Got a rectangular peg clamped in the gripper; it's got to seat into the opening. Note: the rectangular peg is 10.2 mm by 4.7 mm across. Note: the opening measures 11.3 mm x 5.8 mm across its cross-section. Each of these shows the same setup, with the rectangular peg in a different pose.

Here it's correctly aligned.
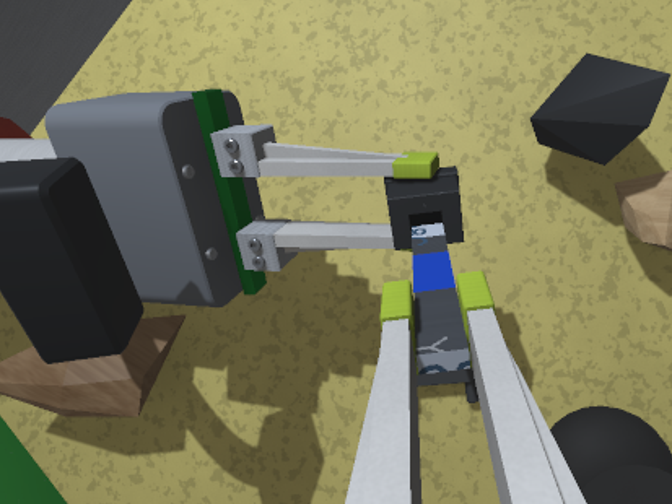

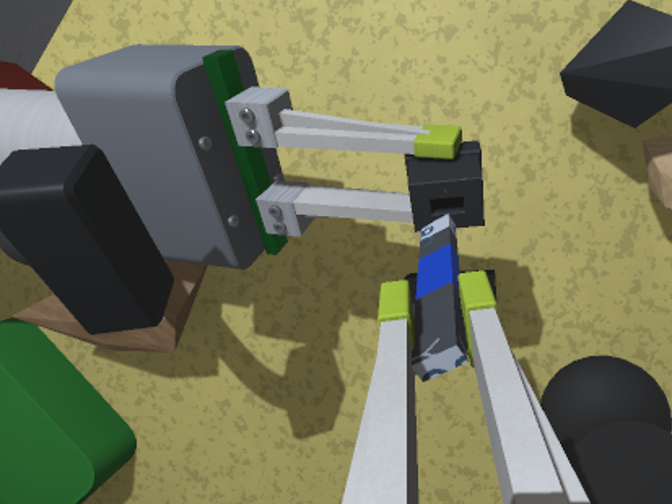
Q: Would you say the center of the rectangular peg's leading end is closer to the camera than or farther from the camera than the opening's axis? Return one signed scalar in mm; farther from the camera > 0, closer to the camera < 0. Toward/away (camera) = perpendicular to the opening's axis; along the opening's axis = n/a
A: +1.6
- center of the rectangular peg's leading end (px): [438, 226]
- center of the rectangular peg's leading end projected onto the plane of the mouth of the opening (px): [437, 210]
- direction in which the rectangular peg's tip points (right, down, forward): [0.00, -0.43, 0.90]

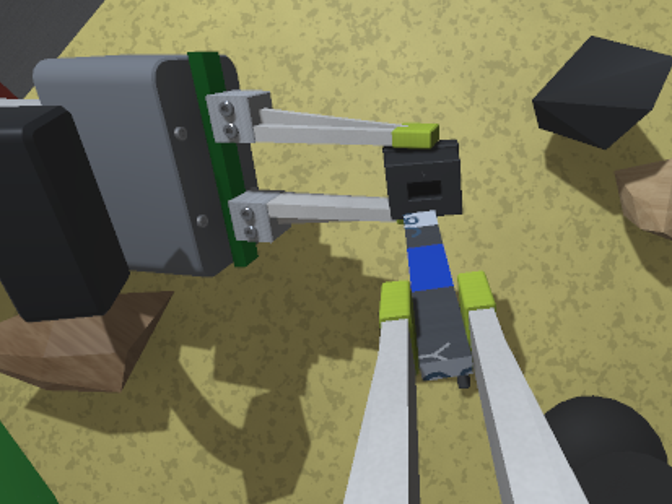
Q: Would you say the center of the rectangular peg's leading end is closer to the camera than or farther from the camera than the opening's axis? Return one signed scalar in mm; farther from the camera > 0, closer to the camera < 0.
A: +6.1
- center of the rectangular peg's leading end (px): [419, 219]
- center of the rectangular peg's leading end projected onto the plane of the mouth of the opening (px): [418, 208]
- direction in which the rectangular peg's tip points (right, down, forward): [-0.12, -0.48, 0.87]
